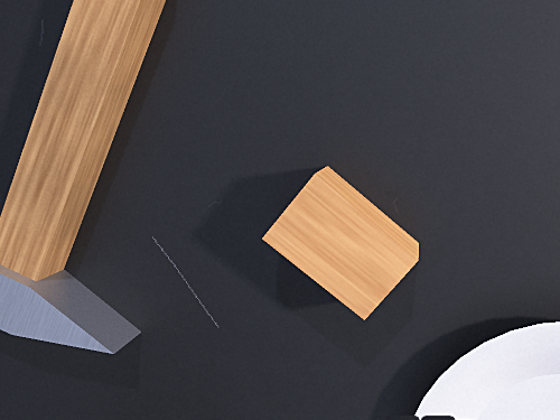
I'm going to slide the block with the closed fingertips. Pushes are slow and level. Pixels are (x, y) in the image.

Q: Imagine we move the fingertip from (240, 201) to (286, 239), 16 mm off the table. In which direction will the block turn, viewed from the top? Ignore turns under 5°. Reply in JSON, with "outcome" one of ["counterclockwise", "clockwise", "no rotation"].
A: {"outcome": "counterclockwise"}

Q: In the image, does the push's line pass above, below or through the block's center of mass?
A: Below it

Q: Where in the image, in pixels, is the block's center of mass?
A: (345, 241)

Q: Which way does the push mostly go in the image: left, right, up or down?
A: right
